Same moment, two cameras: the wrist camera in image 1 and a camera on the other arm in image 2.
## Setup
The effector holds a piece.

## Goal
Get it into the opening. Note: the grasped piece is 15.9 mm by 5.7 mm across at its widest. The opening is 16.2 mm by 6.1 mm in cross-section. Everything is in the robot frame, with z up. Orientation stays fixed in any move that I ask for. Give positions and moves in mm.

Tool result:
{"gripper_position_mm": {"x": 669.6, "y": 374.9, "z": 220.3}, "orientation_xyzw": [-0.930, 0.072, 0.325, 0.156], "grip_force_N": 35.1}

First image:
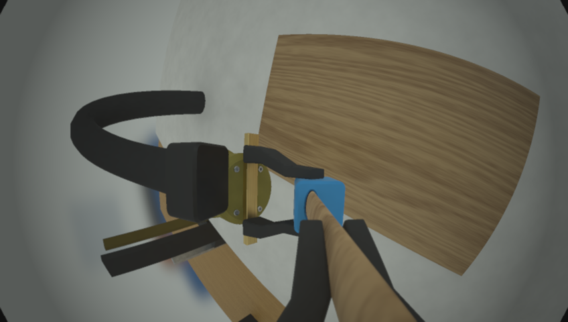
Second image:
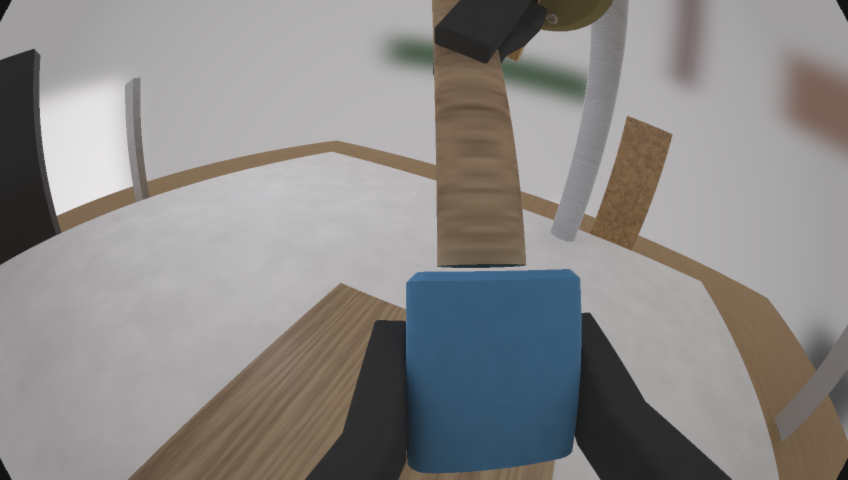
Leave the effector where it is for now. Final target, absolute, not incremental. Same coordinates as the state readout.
{"x": 669.6, "y": 374.9, "z": 220.3}

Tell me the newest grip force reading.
35.1 N
